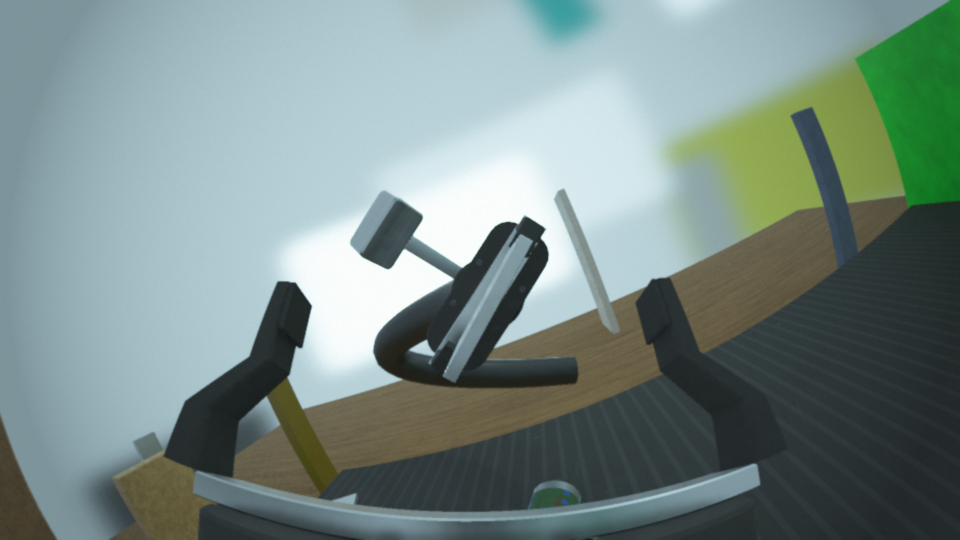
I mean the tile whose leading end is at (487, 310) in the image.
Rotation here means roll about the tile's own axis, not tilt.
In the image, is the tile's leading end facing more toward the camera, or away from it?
Toward

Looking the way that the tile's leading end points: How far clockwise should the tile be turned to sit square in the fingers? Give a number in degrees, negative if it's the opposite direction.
-4
